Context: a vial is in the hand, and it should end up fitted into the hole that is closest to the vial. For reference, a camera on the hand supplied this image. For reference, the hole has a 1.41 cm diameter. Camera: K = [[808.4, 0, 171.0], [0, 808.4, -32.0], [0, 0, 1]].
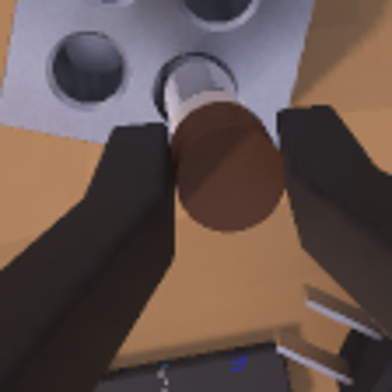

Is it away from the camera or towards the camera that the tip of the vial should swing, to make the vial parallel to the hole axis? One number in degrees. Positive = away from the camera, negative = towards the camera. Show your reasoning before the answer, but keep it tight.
Tip at [198, 92]
30 mm back along its center line: [220, 150]
If it were straight, that would be at [202, 163]
The difference has a component of 10.9 px towards the camera
At about 5.96 px/mm, that's 10.9 / 5.96 = 1.8 mm
Its rear end leans asin(1.8 / 30) = 3° that way, so its tip points away from the camera
=> -3
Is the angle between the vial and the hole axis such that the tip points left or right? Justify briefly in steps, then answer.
Tip at [198, 92]
30 mm back along its center line: [220, 150]
If it were straight, that would be at [202, 163]
The difference has a component of 18.1 px right
At about 6.44 px/mm, that's 18.1 / 6.44 = 2.8 mm
Its rear end leans asin(2.8 / 30) = 5° that way, so its tip points left
=> left
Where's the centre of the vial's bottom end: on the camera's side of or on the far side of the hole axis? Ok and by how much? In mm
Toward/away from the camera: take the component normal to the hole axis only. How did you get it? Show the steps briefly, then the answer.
Tip at [198, 92], hole at [195, 92]
Gap along the axis ≈ 1.8 mm
Pushed straight in, it lands at [198, 89]
Its miss has a component of 3.3 px towards the camera
Scale that way ≈ 4.86 px/mm
Offset = 3.3 / 4.86 = 0.7 mm
=> camera's side, 0.7 mm
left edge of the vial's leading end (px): [167, 95]
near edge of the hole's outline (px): [193, 58]
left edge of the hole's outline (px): [158, 94]
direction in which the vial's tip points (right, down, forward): [-0.08, -0.15, 0.99]
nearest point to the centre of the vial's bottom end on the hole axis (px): [195, 96]
